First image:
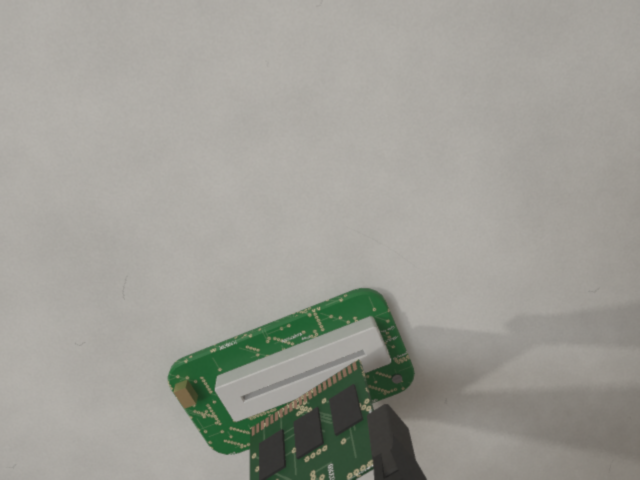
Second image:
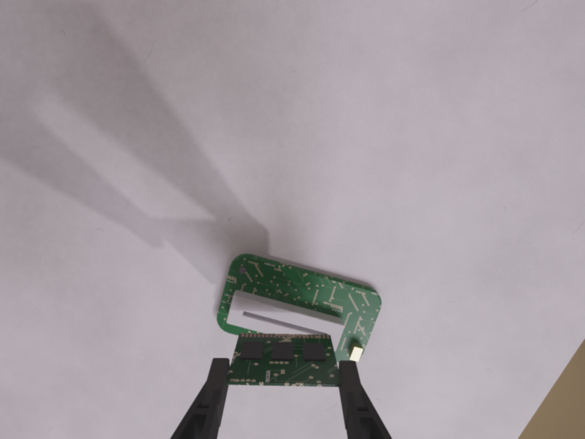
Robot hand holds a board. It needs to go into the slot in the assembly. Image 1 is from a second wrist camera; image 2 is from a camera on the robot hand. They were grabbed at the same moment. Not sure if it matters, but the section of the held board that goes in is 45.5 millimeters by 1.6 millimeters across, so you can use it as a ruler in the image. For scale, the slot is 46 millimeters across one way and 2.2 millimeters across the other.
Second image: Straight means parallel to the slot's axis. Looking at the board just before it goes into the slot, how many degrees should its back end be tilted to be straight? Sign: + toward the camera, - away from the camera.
-5°
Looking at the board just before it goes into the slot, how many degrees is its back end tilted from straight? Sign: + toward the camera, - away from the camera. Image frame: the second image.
+5°
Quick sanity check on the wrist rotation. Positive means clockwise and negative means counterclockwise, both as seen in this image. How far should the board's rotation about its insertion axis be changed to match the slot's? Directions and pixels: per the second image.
15°
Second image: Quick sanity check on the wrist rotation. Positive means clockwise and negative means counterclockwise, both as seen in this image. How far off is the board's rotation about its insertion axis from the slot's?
-15°
